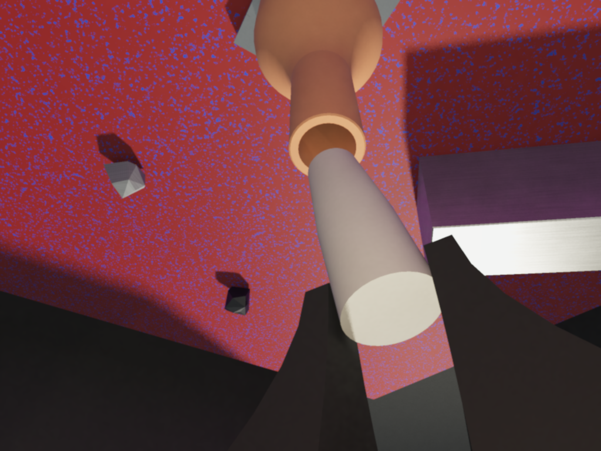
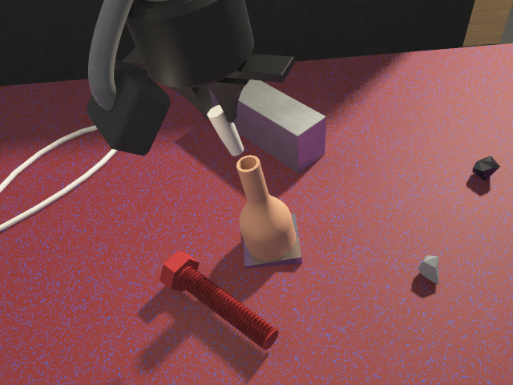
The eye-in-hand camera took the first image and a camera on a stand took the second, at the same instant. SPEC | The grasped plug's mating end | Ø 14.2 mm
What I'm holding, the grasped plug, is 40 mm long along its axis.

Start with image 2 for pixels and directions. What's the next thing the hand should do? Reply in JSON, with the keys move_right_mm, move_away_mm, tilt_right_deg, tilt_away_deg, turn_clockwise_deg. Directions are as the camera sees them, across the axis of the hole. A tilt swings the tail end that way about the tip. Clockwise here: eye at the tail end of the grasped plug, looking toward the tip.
{"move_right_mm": 5.1, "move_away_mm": 1.6, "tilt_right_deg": 8, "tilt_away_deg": -6, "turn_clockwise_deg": 0}

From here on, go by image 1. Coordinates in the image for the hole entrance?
[327, 149]

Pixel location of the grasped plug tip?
[333, 171]

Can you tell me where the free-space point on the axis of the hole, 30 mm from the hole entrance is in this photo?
[334, 230]

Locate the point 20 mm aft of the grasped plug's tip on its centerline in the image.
[356, 227]

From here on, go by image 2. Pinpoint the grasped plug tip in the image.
[237, 151]

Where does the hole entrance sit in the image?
[247, 163]

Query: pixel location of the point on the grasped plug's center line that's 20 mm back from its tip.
[227, 131]

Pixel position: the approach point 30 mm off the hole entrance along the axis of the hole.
[239, 135]

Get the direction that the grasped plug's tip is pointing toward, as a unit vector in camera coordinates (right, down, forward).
[0.36, 0.69, 0.63]

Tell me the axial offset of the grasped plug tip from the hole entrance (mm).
17.1 mm

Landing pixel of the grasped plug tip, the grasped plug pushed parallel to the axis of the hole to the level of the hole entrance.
[242, 166]

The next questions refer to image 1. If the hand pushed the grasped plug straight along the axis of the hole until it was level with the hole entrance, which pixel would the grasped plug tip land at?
[329, 130]

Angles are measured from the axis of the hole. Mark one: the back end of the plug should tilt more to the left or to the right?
left
